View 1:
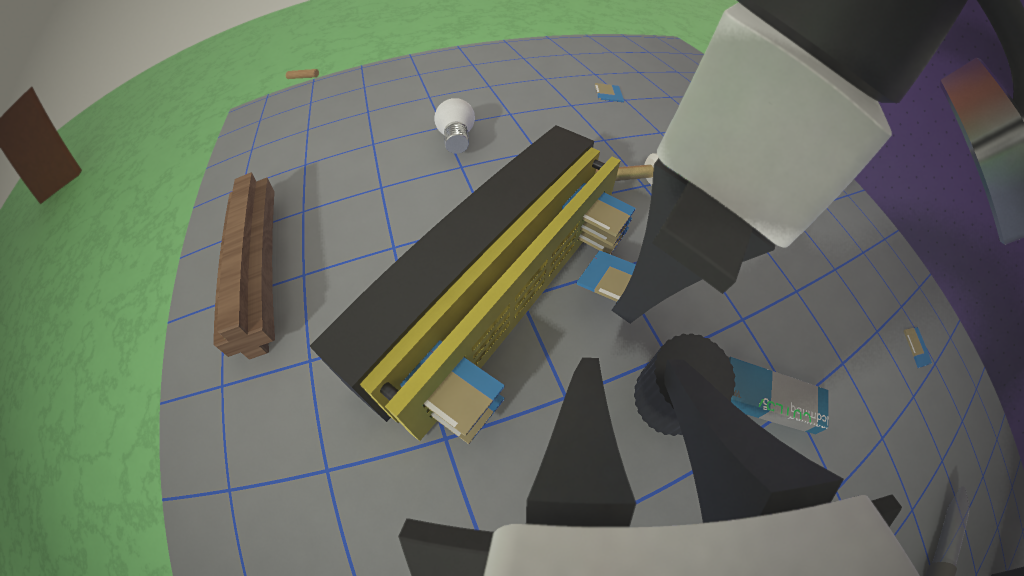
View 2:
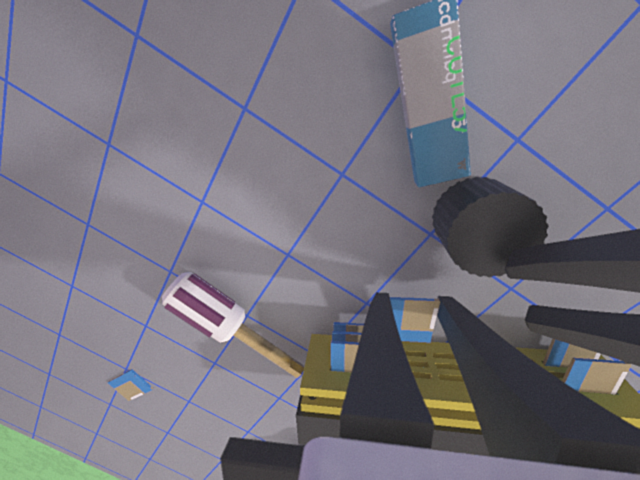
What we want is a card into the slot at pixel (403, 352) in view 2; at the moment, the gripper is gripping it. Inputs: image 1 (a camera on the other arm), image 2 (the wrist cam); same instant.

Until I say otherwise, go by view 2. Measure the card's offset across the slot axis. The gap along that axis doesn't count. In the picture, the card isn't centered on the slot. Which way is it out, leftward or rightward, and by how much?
Rightward, 1 mm

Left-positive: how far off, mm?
-1 mm

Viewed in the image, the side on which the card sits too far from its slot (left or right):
Right

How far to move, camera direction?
4 mm away from the camera.

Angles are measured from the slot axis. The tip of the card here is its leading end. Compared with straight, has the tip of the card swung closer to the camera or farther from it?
farther

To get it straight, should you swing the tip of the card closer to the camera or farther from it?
closer

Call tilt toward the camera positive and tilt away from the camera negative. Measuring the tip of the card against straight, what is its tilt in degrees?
-10°
